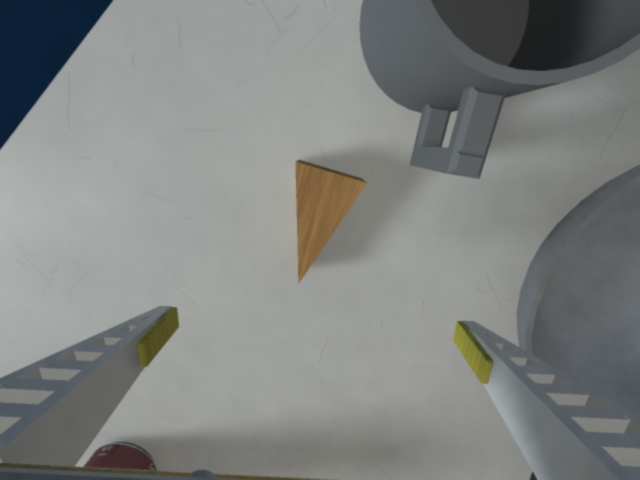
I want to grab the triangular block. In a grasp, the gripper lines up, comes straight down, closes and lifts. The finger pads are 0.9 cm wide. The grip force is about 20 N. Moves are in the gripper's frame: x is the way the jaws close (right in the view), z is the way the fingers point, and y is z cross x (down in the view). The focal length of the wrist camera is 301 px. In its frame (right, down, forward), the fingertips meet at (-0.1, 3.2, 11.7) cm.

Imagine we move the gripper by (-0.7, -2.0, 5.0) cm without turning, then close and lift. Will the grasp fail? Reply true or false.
true

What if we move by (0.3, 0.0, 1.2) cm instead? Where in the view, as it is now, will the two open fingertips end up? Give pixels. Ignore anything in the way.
(197, 302) and (448, 314)

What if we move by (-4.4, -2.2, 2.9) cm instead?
(108, 235) and (341, 246)

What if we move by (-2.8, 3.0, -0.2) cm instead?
(114, 379) and (374, 392)

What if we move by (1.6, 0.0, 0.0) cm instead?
(218, 318) and (494, 332)
